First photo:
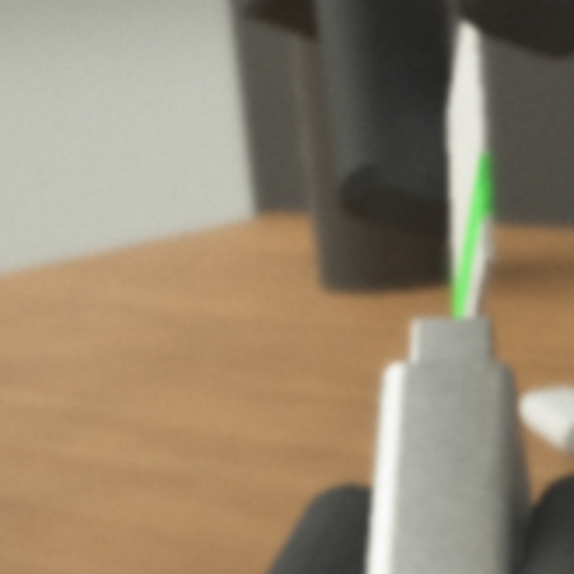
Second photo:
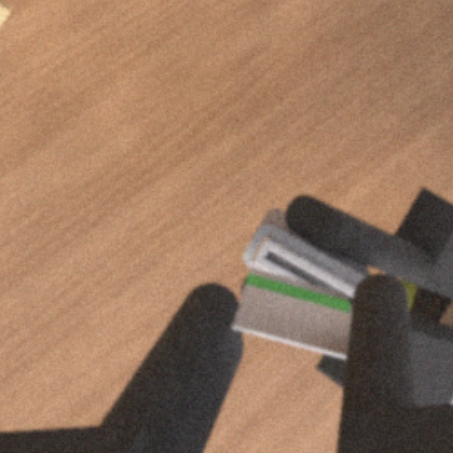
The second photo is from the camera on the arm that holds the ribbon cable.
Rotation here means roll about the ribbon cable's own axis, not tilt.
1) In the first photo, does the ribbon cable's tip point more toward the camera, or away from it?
toward
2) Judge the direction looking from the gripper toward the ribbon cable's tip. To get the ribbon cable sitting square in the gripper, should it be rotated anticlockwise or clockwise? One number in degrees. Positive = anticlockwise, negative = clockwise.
21
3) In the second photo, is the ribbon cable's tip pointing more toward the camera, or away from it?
away
